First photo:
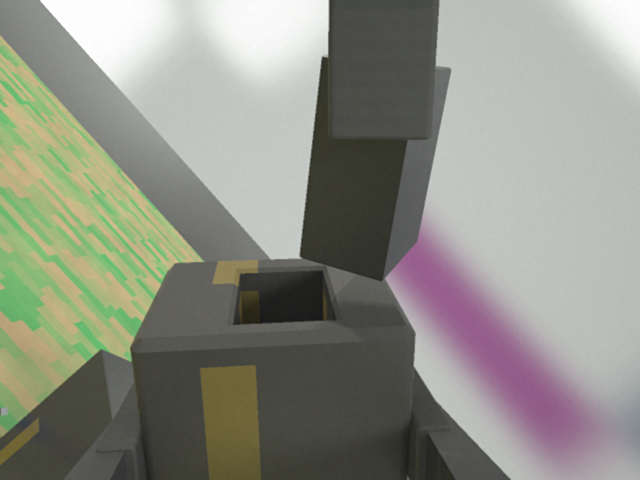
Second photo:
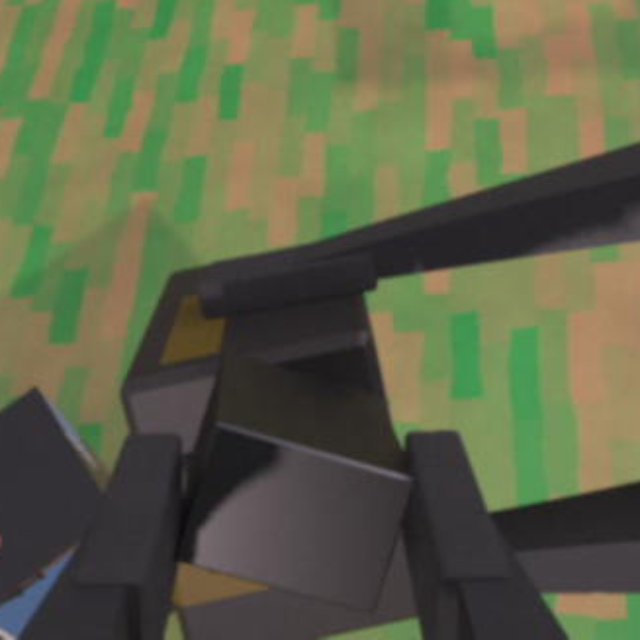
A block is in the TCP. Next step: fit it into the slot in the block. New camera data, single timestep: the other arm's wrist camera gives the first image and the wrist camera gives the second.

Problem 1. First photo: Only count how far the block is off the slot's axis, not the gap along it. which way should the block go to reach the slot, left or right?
left
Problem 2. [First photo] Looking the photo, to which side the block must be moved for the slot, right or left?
Left
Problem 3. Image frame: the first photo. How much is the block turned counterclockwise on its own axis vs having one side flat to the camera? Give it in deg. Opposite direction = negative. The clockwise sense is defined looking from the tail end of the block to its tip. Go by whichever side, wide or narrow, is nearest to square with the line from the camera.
-17
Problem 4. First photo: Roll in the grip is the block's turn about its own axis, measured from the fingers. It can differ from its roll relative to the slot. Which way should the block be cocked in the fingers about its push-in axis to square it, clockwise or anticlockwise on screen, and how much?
anticlockwise, 17°
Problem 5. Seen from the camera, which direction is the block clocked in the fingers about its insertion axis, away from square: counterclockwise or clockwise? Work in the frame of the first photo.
clockwise
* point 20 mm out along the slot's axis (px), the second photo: (281, 562)
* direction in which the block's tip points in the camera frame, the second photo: [-0.09, -0.05, 0.99]
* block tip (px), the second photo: (285, 425)
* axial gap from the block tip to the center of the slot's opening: 10.3 mm
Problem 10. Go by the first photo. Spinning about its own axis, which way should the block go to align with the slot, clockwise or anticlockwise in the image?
It should go anticlockwise.
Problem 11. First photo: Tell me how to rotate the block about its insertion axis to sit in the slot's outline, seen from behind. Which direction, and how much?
Counterclockwise, 30 degrees
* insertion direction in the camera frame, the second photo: [-0.05, -0.18, 0.98]
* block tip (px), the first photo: (362, 250)
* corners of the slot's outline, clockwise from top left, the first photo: (239, 269), (322, 266), (337, 318), (232, 322)
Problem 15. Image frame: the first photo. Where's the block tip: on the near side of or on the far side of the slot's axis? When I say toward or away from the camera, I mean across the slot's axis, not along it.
near side
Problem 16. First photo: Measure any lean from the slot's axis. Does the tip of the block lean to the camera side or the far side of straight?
It leans to the far side, by 3°.
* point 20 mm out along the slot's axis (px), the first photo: (280, 202)
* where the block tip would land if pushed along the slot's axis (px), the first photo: (361, 295)
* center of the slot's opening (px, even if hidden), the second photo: (283, 495)
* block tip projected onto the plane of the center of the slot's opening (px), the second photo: (285, 398)
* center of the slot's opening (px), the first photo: (283, 291)
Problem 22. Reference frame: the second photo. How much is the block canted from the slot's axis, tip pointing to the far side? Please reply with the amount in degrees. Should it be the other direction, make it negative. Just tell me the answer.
7
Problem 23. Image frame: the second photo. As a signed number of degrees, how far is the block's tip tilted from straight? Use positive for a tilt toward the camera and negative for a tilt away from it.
-7°
